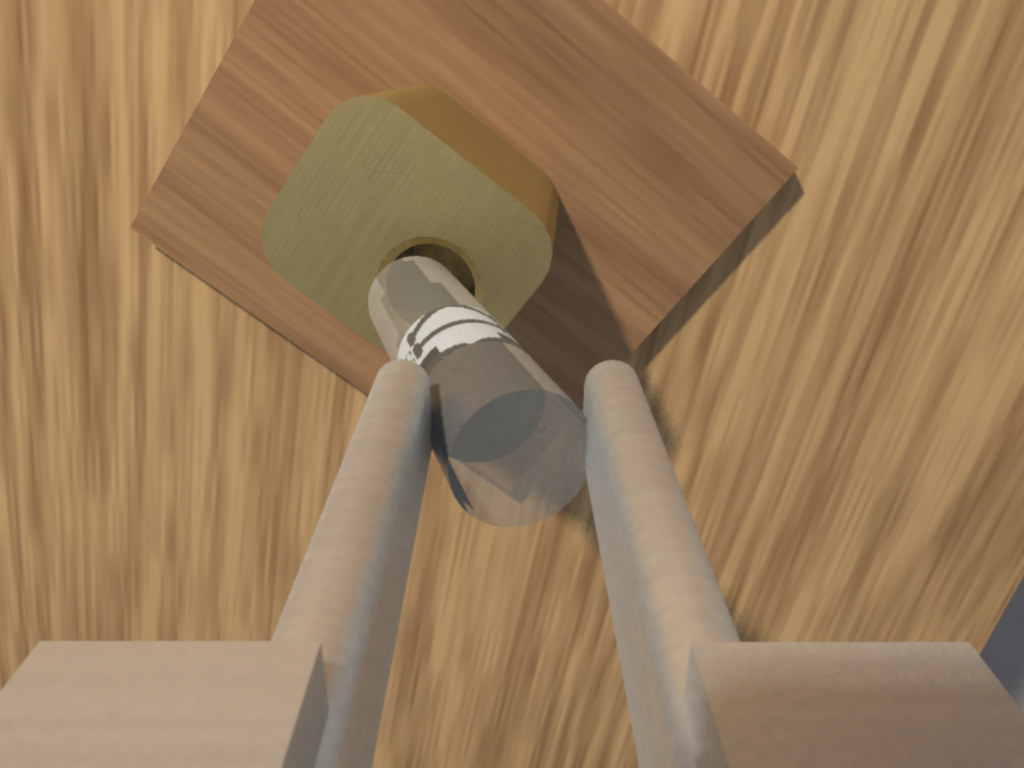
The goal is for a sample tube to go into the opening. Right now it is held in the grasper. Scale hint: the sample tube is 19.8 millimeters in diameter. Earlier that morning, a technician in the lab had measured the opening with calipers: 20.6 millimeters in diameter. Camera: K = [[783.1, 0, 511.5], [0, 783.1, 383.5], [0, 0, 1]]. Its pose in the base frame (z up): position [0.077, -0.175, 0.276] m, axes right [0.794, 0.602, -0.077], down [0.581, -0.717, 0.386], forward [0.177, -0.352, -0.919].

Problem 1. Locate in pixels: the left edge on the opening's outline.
(384, 289)
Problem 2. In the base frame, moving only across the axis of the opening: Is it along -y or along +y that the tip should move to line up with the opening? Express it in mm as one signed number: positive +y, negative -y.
0
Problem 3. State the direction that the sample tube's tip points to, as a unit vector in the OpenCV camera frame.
[-0.29, -0.36, 0.88]
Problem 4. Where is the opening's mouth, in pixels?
(429, 290)
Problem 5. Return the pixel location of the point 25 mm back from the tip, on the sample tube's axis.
(438, 336)
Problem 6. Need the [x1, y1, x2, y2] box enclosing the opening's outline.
[384, 245, 474, 333]
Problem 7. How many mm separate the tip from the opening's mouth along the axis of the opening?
10 mm
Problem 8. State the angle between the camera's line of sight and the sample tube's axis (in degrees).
19
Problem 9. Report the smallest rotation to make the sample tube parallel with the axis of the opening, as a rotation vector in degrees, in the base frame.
[13, -17, 0]
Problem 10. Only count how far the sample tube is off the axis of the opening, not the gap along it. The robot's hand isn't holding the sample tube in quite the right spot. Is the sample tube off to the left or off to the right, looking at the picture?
It's off to the left.
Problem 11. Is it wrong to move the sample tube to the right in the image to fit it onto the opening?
No
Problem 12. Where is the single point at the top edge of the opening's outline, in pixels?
(427, 245)
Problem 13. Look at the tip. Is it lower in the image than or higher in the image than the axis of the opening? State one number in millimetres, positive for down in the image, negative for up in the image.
-1
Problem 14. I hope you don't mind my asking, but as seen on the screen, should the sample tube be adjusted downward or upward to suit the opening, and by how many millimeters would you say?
Downward, 1 mm
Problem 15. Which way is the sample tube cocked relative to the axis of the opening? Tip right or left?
Left
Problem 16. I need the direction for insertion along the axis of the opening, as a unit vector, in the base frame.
[0.00, 0.00, -1.00]
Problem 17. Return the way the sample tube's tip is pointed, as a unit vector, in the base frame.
[-0.29, -0.23, -0.93]
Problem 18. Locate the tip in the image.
(413, 300)
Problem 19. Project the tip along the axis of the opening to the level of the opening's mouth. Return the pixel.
(422, 287)
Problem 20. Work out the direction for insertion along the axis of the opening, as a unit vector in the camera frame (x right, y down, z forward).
[0.08, -0.39, 0.92]
